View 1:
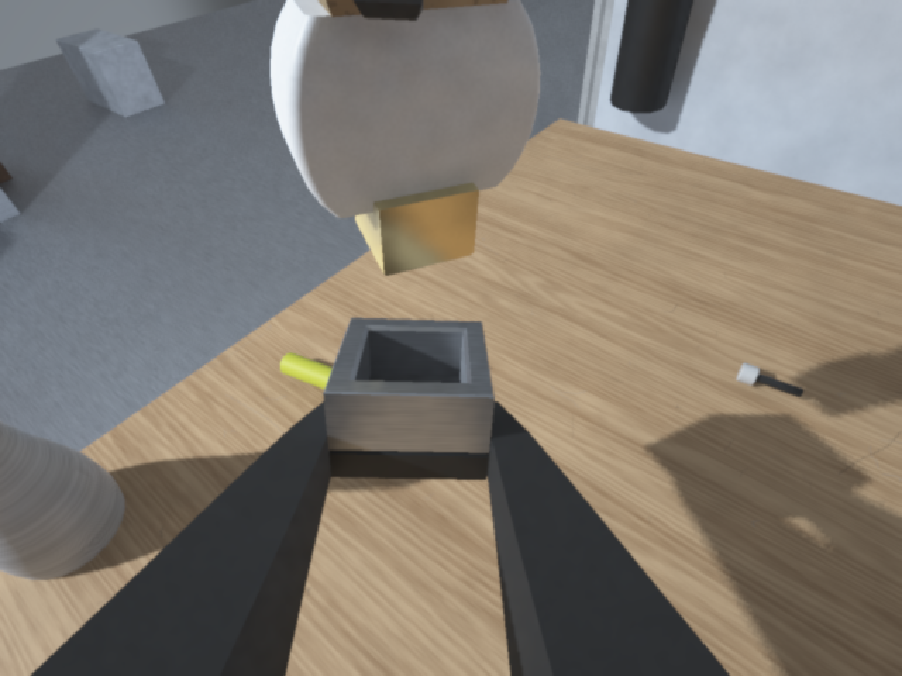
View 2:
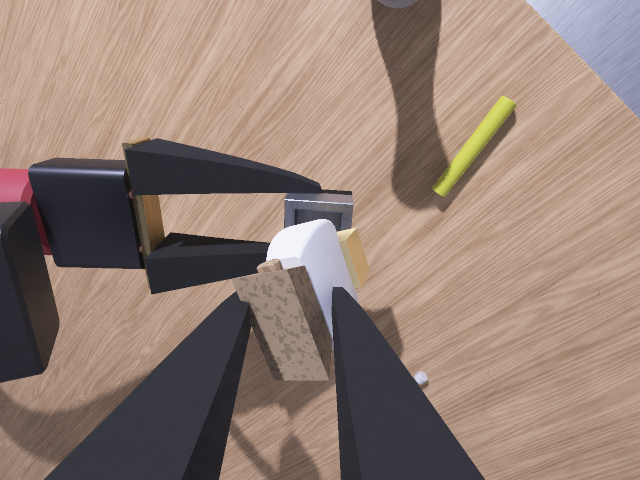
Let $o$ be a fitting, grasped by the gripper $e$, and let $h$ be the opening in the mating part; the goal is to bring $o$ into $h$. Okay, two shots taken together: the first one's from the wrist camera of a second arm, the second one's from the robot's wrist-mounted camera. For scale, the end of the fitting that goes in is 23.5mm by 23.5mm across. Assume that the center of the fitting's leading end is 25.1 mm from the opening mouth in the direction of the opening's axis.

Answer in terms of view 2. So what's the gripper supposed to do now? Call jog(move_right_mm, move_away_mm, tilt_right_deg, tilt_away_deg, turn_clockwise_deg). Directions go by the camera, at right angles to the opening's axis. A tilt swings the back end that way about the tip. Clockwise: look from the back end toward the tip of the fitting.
jog(-14.3, 0.6, 19, 1, 23)
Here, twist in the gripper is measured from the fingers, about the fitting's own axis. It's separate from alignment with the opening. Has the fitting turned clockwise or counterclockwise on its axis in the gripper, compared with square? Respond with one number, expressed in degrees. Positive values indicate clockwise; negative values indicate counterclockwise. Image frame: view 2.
-23.3
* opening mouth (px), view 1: [413, 351]
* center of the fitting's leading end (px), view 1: [413, 240]
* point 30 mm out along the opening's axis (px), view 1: [414, 237]
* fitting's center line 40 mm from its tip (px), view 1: [409, 74]
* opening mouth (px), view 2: [317, 233]
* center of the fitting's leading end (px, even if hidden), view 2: [342, 252]
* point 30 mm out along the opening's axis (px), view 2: [314, 256]
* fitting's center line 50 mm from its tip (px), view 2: [302, 302]
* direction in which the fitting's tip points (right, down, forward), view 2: [0.37, -0.35, 0.86]
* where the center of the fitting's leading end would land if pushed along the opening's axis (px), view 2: [342, 233]
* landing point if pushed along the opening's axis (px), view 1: [412, 326]
